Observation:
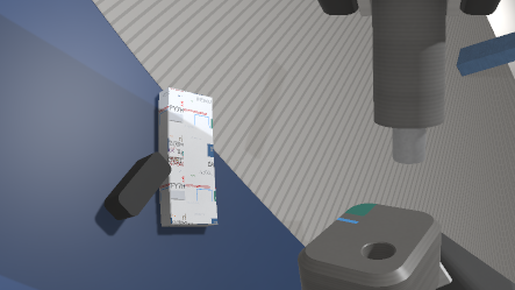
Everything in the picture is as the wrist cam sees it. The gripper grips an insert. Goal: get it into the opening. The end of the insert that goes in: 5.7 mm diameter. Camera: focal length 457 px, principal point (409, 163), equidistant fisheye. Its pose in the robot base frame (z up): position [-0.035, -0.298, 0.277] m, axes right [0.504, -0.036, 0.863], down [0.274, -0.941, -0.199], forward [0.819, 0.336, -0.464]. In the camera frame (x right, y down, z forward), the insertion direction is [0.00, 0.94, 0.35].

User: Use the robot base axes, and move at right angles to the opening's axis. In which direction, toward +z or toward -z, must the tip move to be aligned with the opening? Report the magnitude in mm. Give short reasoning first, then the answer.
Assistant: Move to the right ≈ -5.9 mm, along [0.53, -0.01, 0.85]
Move away from the viewer ≈ 2.8 mm, along [0.65, 0.64, -0.40]
z: -5.9 × 0.85 + 2.8 × -0.4 = -6.1 mm
Answer: -z, 6.1 mm
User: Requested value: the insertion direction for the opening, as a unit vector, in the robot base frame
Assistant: [0.54, -0.77, -0.35]
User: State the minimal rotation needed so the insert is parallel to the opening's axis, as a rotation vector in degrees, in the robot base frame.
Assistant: [0, 0, 1]
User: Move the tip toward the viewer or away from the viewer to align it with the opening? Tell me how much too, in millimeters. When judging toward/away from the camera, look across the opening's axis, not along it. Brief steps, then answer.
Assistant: Tip at (409, 158), opening at (378, 250)
Gap along the axis ≈ 19.9 mm
Pushed straight in, it lands at (409, 257)
Its miss has a component of 7.4 px toward the viewer
Scale that way ≈ 2.69 px/mm
Offset = 7.4 / 2.69 = 2.8 mm
Answer: Away, 2.8 mm
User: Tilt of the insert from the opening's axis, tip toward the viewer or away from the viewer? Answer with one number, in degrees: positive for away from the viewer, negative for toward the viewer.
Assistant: -1
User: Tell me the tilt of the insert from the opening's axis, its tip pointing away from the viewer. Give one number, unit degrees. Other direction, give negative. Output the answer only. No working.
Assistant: -1
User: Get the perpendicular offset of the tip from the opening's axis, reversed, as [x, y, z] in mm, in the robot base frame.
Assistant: [-1.3, 1.8, -6.1]
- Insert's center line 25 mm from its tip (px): (409, 11)
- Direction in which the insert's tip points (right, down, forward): [0.00, 0.94, 0.33]
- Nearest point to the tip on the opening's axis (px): (375, 154)
